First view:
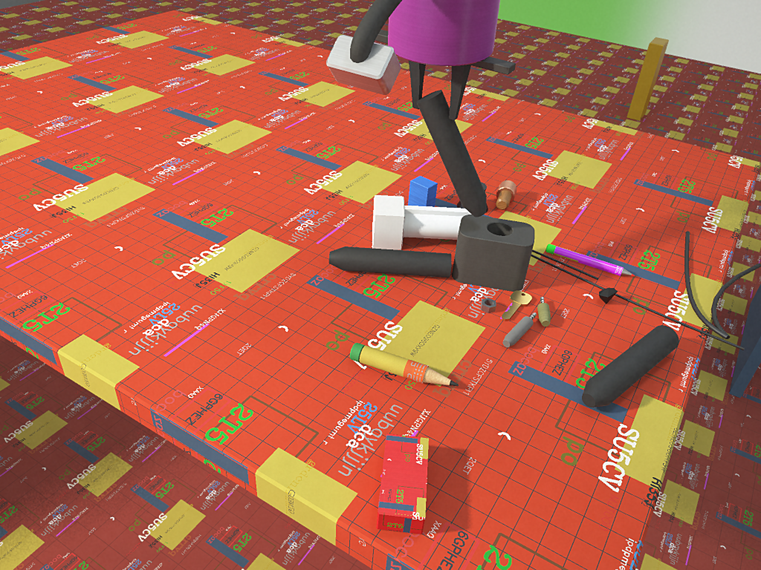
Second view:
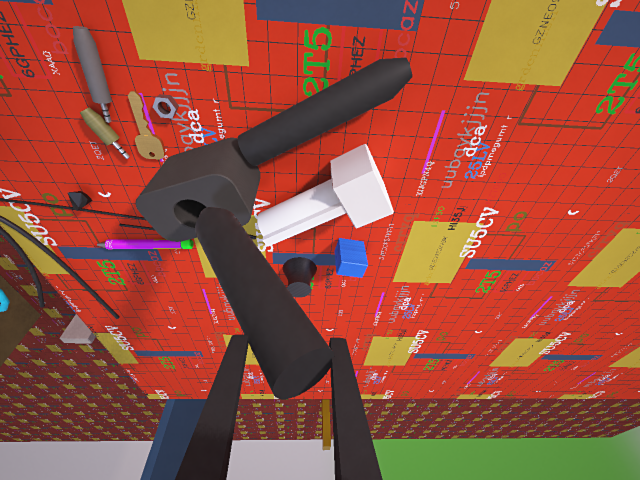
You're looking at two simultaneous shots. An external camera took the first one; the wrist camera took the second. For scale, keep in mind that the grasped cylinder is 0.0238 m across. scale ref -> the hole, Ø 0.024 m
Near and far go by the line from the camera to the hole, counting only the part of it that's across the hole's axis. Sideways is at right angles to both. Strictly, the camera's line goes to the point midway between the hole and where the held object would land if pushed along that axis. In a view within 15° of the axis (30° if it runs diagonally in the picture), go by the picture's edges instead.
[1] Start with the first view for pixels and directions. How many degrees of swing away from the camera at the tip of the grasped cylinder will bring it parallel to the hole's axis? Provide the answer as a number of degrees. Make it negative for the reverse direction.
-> 4
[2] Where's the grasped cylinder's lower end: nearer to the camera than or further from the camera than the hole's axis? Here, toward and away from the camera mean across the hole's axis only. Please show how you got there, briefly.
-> The first view: tip at (480, 213), hole at (500, 228)
The second view: tip at (209, 215), hole at (192, 215)
Let g be the gap along the axis, d the offset away from the first view's camera, and s the offset to the right in the first view
s ≈ -20.5 mm
In the first view it looks 10.0 mm out along the axis: 0.86 g + 0.51 d + 0.01 s = 10.0
In the second view it looks 8.7 mm across the axis (right is positive): 0.75 d - 0.66 s = 8.7
Solving: g = 15.7 mm, d = -6.4 mm
Answer: Nearer
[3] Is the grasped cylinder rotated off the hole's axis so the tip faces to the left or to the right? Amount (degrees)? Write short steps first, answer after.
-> Tip at (480, 213)
50 mm back along its center line: (459, 165)
If it were straight, that would be at (488, 164)
The difference has a component of 29.1 px to the left
At about 1.14 px/mm, that's 29.1 / 1.14 = 25.5 mm
Its tail end leans asin(25.5 / 50) = 31° that way, so its tip points to the right
Answer: 31° right
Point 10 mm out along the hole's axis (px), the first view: (501, 219)
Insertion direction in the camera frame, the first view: [-0.06, 0.80, 0.60]
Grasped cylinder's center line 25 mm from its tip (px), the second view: (222, 236)
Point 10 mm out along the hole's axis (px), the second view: (188, 224)
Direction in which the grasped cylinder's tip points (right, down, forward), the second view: [-0.53, -0.52, 0.68]
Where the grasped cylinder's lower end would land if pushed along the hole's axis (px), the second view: (215, 200)
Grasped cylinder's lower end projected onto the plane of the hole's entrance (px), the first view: (477, 228)
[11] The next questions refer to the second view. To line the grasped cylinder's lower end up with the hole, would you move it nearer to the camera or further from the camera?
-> Further
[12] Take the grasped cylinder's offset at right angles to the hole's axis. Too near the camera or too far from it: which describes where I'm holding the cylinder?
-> Too near the camera.
